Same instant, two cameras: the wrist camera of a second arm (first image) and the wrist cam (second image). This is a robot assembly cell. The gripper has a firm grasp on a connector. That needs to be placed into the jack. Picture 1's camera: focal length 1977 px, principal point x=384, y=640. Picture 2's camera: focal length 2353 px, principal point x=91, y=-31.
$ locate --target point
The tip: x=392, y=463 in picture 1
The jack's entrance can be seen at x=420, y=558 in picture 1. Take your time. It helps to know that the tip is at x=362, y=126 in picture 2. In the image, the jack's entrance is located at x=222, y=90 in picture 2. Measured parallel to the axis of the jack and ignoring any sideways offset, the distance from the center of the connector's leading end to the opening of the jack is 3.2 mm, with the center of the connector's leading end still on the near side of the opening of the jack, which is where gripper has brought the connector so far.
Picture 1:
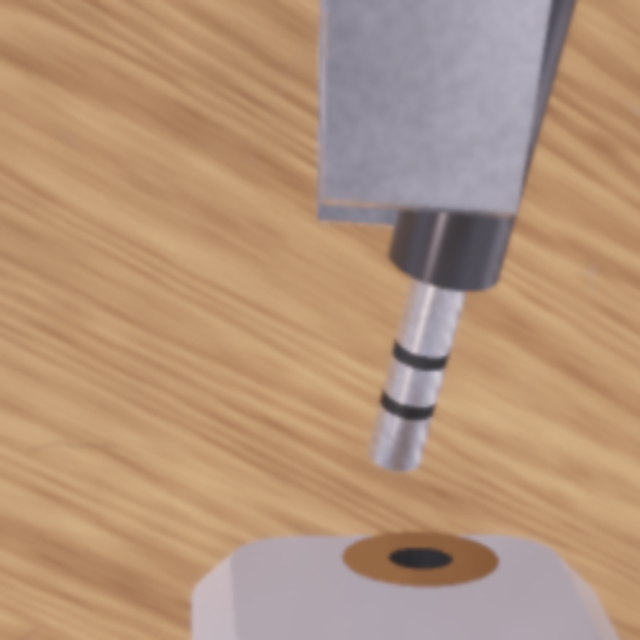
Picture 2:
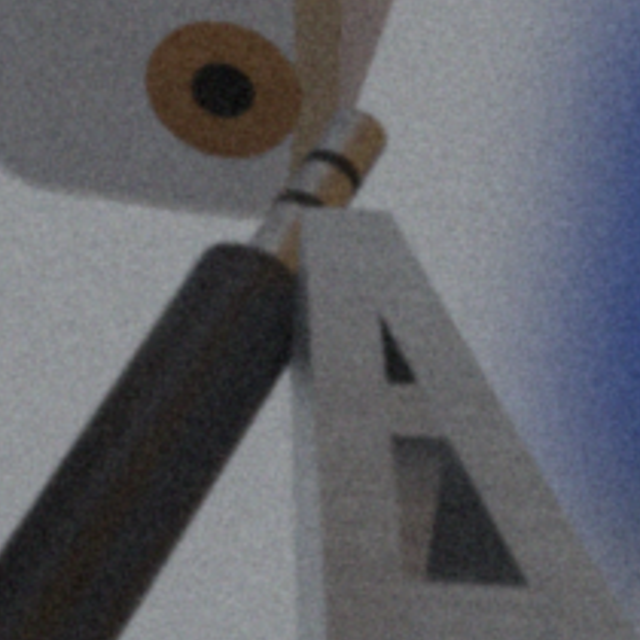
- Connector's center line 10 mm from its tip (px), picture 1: x=428, y=324
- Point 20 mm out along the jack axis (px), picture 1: x=432, y=227
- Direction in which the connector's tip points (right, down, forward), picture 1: [-0.22, 0.80, 0.56]
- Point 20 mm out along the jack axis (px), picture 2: x=131, y=290
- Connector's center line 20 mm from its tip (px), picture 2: x=204, y=371
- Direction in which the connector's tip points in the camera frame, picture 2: [0.48, -0.58, 0.66]
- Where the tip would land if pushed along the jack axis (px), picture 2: x=372, y=96
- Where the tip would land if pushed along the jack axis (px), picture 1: x=390, y=510
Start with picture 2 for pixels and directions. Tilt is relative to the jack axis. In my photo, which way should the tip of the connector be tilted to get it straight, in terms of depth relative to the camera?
Away from the camera
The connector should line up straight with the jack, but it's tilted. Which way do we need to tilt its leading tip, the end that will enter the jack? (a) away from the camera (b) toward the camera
a
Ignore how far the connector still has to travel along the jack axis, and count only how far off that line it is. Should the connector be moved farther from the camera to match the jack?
Yes
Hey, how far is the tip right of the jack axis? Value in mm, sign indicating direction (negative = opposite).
8.2
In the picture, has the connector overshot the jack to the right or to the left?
It has overshot to the right.
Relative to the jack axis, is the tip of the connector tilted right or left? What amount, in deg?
9 degrees right
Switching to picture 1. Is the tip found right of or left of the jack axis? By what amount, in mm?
2.0 mm left
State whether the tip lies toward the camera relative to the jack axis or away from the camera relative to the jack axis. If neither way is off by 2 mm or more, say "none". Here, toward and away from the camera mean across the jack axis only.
Away
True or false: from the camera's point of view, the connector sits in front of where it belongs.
False
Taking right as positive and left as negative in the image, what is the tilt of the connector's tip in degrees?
-11°
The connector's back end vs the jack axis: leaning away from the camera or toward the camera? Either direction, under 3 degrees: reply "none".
Toward
